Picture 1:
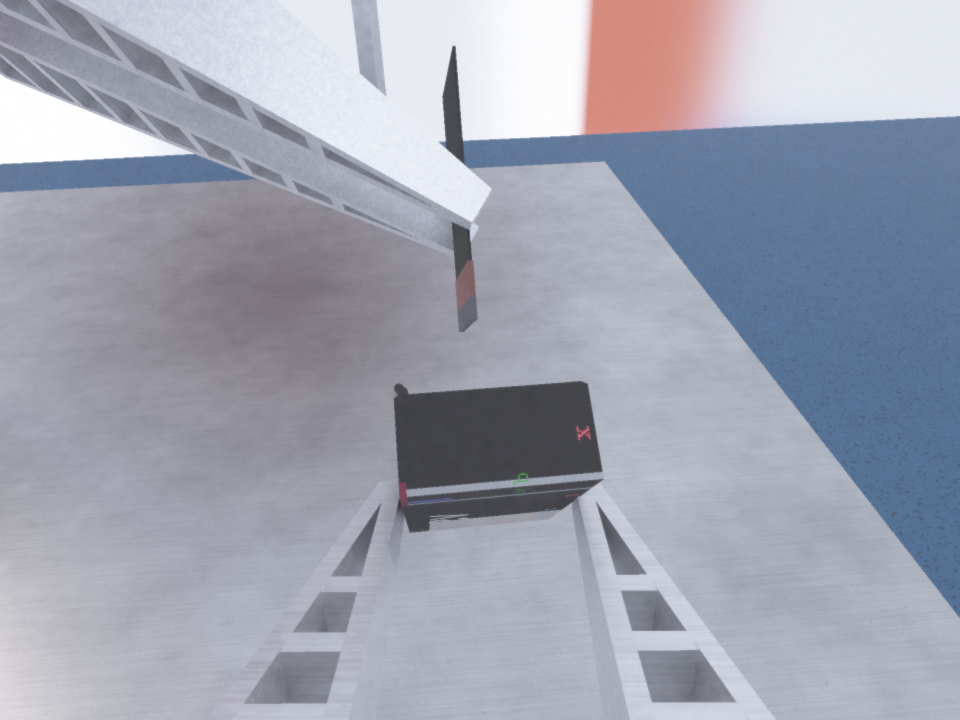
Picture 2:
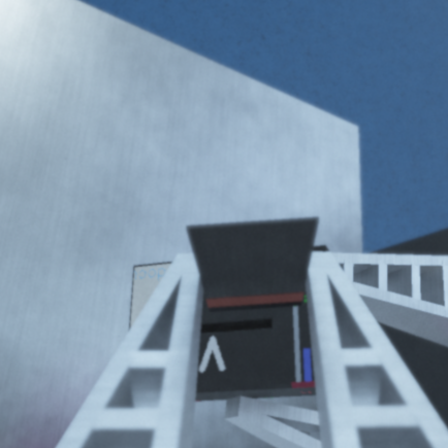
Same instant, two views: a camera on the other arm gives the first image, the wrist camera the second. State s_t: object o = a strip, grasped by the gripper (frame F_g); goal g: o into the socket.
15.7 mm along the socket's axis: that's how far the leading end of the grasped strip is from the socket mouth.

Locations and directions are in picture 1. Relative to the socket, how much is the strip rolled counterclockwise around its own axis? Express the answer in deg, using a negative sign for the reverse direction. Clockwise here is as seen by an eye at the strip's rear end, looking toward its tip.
3
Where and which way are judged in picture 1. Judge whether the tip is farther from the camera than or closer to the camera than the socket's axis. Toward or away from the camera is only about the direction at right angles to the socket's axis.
Closer
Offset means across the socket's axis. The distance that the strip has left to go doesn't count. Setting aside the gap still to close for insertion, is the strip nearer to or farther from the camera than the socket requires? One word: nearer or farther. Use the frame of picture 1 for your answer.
nearer
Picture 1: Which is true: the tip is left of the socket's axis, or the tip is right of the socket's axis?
Right
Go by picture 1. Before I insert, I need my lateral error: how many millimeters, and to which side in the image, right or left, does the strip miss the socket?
1 mm, right
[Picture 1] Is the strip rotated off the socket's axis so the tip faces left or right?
Left
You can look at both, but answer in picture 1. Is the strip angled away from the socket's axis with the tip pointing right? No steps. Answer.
No
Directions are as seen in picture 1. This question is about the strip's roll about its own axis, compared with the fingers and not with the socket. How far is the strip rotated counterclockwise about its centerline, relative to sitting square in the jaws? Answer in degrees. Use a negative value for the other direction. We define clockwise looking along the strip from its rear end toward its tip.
3
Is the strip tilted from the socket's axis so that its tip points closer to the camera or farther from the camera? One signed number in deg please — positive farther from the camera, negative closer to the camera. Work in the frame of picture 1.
17
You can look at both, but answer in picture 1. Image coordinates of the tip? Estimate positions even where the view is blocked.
(467, 326)
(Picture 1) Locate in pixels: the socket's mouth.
(472, 425)
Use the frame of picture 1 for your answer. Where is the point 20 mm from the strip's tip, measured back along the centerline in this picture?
(459, 218)
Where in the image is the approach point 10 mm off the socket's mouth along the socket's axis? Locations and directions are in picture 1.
(467, 375)
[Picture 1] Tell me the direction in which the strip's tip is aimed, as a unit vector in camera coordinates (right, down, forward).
[0.08, 0.99, -0.06]
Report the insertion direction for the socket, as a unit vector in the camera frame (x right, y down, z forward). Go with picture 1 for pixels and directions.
[0.10, 0.93, -0.35]
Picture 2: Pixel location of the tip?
(255, 306)
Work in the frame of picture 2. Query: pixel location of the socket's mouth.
(229, 326)
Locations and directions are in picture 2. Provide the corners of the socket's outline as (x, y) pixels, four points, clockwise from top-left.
(189, 325), (271, 318), (271, 327), (189, 333)
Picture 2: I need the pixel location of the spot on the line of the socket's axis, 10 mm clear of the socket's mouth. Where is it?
(214, 316)
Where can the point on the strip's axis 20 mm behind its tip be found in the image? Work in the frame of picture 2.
(254, 278)
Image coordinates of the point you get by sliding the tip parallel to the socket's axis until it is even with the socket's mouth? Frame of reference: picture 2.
(276, 322)
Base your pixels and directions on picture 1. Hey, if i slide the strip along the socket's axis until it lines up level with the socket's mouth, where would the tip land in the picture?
(476, 408)
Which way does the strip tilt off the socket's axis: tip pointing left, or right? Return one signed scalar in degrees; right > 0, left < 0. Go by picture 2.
-17
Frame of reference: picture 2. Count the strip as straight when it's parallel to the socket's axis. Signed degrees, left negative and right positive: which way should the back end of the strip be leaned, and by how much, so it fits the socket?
-17°
